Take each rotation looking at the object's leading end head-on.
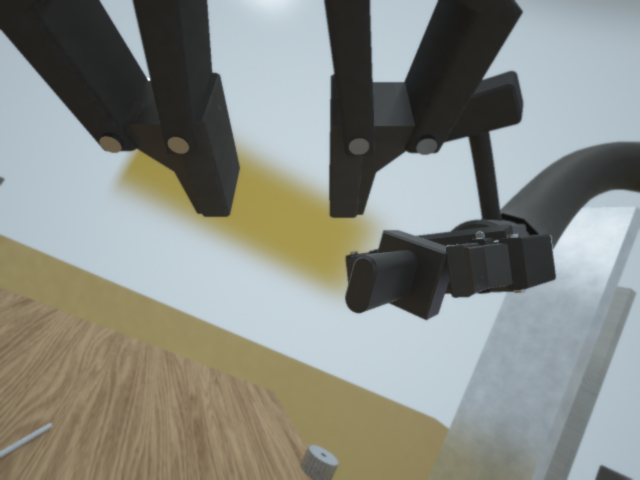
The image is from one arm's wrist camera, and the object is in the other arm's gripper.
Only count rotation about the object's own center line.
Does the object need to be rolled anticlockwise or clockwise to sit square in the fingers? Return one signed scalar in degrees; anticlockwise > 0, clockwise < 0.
24.3
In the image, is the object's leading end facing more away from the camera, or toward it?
toward
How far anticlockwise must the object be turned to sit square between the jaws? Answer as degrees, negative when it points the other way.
24.3
